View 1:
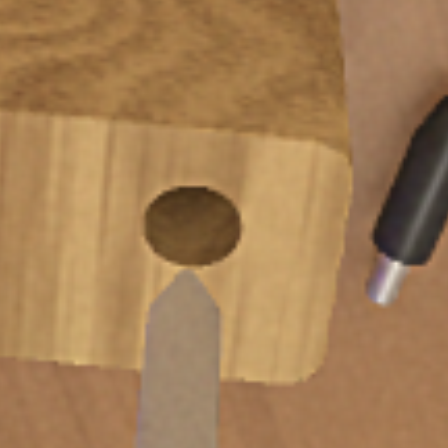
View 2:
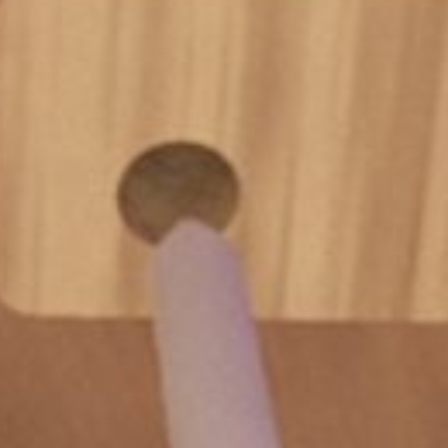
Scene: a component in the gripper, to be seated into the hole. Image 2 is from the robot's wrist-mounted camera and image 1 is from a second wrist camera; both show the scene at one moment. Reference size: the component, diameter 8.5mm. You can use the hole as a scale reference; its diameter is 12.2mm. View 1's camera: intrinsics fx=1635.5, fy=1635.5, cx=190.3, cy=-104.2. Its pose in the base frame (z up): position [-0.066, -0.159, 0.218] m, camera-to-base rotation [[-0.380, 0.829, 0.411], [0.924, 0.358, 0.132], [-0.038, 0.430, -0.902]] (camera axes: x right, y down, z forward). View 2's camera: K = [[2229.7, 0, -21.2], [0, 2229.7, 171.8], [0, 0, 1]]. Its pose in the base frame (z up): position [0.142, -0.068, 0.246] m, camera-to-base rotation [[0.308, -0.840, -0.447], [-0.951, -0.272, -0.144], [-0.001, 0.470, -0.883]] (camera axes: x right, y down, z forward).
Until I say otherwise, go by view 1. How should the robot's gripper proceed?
It's lined up and straight, so guide it straight in.
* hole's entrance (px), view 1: (192, 227)
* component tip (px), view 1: (187, 275)
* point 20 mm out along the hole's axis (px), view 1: (185, 337)
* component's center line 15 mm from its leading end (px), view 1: (181, 363)
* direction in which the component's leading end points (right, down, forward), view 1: [0.04, -0.43, 0.90]
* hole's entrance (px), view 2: (178, 195)
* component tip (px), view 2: (188, 227)
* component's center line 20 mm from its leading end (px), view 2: (207, 342)
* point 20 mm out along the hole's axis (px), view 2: (195, 302)
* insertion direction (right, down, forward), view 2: [0.00, -0.47, 0.88]
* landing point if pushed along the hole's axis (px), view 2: (181, 186)
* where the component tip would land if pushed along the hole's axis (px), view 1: (189, 233)
